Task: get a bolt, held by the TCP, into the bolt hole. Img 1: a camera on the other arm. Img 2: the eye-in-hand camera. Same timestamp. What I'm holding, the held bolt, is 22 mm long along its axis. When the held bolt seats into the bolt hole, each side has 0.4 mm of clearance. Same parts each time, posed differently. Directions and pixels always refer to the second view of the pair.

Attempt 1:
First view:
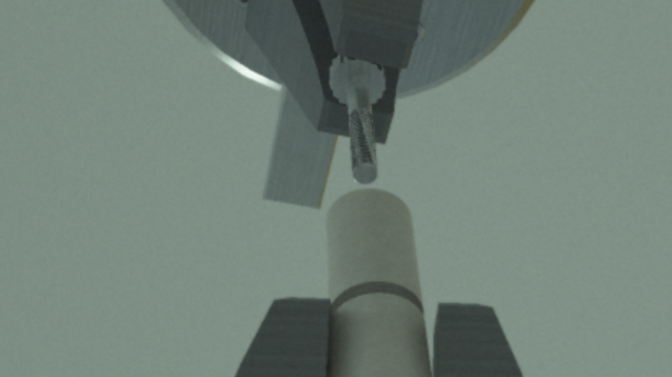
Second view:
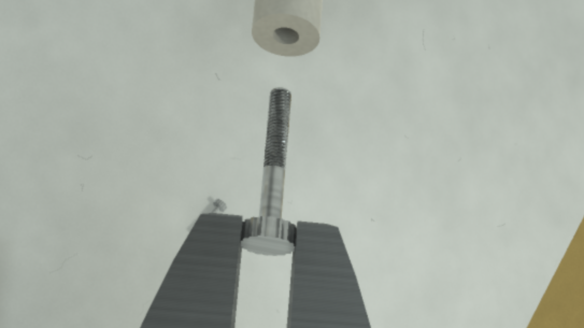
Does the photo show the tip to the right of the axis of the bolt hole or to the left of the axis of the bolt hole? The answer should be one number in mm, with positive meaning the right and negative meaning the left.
0.0
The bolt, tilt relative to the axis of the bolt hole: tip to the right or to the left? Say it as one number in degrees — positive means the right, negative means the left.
0
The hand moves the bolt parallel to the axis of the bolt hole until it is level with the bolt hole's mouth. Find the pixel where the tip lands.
(285, 36)
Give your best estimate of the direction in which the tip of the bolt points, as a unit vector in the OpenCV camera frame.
[0.05, -0.95, 0.29]

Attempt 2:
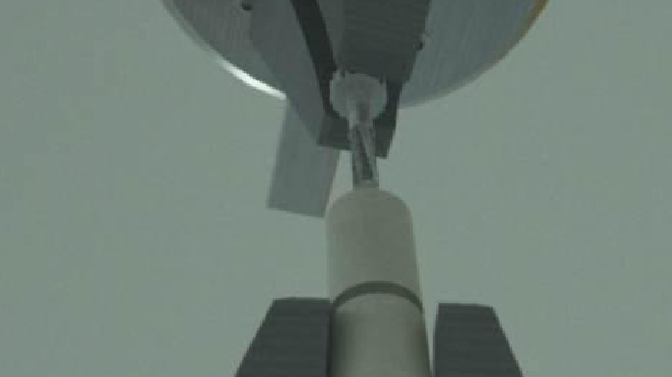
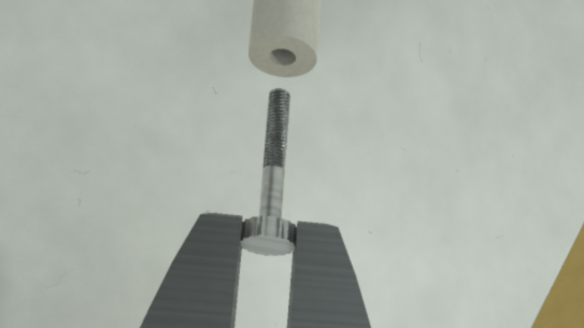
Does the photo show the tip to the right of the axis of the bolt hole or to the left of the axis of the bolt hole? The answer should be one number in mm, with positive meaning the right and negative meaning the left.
0.0
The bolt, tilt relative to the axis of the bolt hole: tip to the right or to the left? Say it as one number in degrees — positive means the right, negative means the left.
0
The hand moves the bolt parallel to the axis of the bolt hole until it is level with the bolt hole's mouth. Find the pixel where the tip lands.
(282, 57)
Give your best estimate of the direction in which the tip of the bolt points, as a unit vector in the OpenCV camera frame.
[0.04, -0.95, 0.31]

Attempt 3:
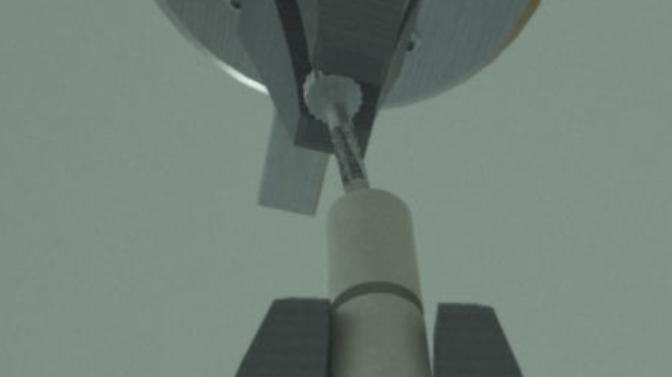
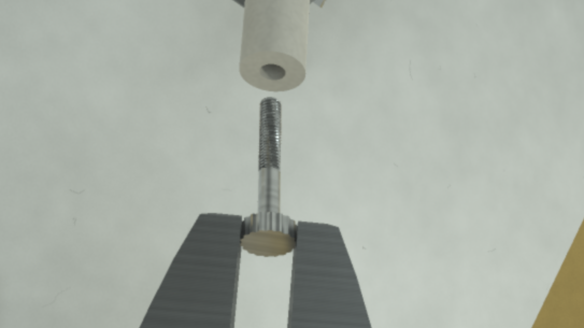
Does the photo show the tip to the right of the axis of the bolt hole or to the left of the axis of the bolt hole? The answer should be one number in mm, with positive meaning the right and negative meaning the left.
0.0
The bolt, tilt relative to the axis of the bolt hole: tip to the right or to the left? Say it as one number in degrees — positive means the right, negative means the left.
-2
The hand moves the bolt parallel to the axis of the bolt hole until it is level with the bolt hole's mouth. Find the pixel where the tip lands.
(273, 67)
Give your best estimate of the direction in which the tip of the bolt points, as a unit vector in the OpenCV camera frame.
[-0.03, -0.91, 0.42]

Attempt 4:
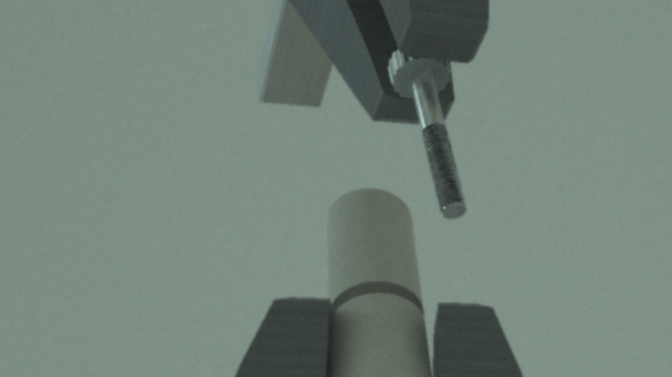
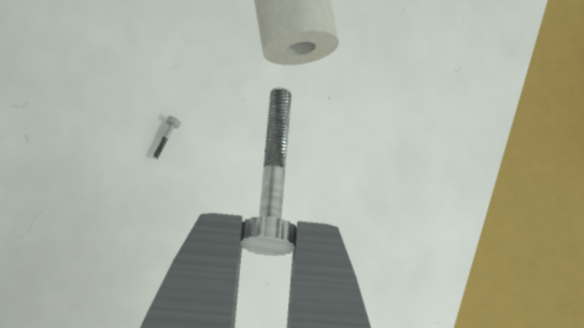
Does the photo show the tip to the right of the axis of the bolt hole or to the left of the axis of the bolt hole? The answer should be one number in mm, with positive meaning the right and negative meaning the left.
-3.5
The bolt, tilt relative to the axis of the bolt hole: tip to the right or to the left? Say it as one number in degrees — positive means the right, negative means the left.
13
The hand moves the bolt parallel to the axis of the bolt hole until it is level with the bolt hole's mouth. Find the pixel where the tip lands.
(278, 80)
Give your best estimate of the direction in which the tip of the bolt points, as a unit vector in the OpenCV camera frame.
[0.05, -0.95, 0.29]

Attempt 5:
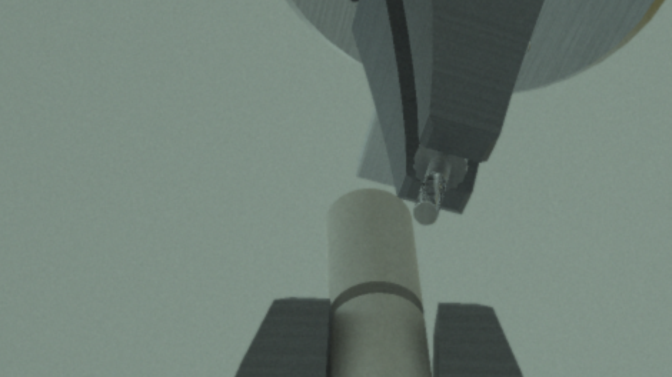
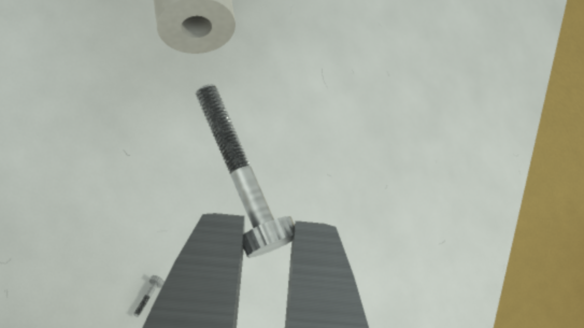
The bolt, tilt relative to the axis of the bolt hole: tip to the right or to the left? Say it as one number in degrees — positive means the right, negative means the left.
-15
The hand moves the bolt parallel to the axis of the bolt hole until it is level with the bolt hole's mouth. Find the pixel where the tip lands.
(201, 64)
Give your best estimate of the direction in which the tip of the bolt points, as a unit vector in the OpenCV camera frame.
[-0.40, -0.92, 0.05]

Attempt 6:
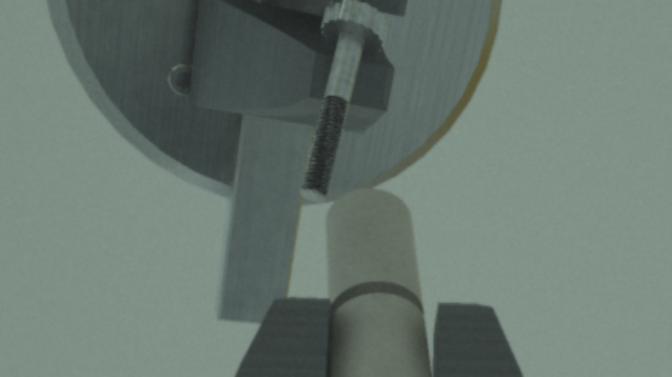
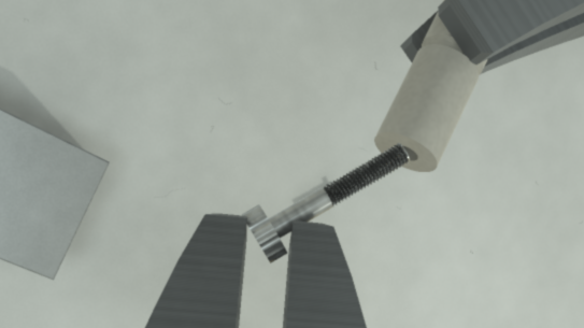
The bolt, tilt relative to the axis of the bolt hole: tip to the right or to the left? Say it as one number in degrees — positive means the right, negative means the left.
33
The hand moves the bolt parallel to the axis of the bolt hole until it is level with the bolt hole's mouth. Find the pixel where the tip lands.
(413, 134)
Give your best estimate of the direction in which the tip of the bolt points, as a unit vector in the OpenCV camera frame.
[0.86, -0.51, 0.06]
